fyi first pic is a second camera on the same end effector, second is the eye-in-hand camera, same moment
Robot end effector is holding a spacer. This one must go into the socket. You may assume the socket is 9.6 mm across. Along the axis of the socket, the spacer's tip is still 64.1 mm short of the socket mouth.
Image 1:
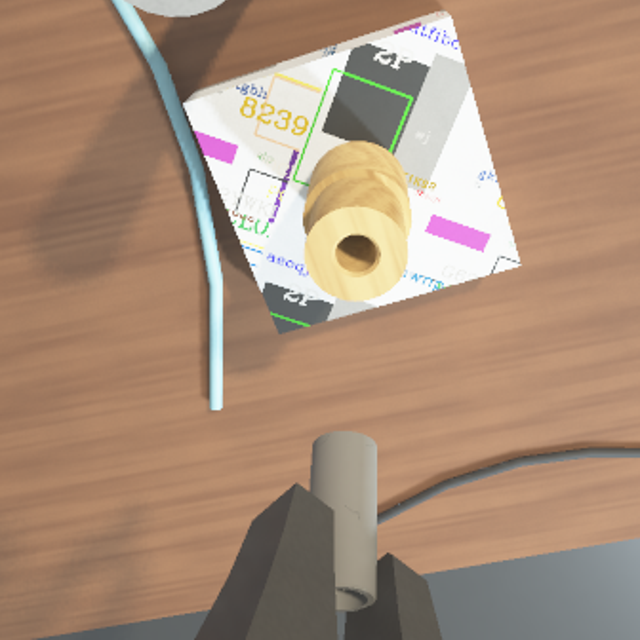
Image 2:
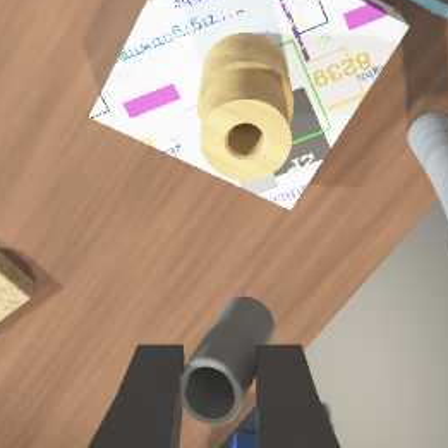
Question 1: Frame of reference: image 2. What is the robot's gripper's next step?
Swing the spacer's back end 15 deg right and 17 deg farther from the camera, pivoting on its tip. Shift the spacer 1 mm farther from the camera. Then guide it straight in.
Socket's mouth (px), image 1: (356, 255)
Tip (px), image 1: (344, 447)
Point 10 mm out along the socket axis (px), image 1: (355, 274)
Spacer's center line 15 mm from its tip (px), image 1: (340, 556)
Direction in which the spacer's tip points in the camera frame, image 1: [0.01, -0.67, 0.74]
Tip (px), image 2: (246, 324)
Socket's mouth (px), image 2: (245, 141)
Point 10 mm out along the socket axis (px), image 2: (245, 160)
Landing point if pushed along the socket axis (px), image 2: (245, 137)
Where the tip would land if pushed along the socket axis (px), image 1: (353, 257)
